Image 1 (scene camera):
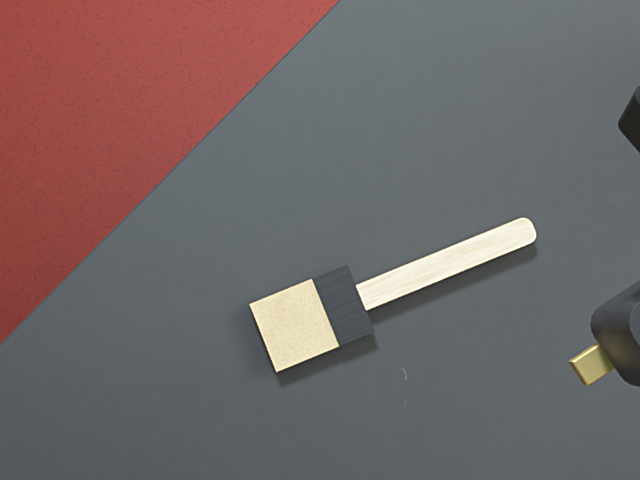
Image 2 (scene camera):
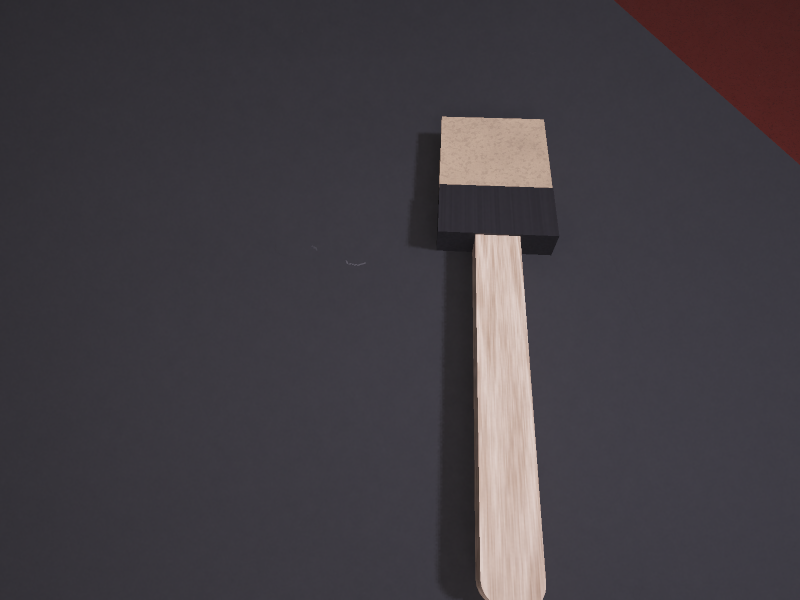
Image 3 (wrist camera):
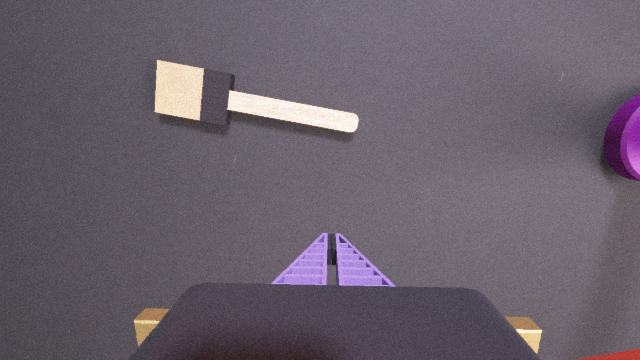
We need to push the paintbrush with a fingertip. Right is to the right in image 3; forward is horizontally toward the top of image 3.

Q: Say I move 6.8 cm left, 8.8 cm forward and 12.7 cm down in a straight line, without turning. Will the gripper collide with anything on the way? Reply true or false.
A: false
